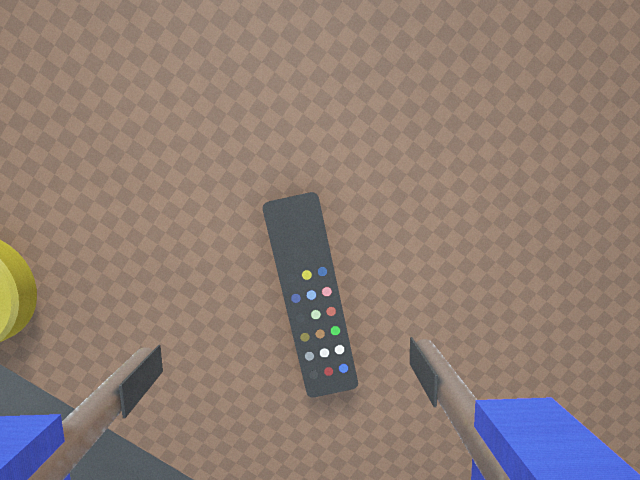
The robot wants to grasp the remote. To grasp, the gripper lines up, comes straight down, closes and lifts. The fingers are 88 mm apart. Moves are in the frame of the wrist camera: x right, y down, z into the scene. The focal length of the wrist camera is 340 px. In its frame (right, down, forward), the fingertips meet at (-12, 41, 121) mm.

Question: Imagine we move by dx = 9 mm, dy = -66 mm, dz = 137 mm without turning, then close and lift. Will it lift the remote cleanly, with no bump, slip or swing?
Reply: Yes.

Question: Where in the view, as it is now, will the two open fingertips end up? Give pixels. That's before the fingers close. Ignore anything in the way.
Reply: (258, 207) and (373, 205)

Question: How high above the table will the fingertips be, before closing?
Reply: 6 mm

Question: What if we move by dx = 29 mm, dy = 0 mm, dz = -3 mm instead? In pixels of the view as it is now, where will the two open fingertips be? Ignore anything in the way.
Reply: (243, 361) and (496, 353)

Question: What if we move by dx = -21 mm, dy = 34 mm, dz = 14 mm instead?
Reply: (125, 432) and (347, 424)
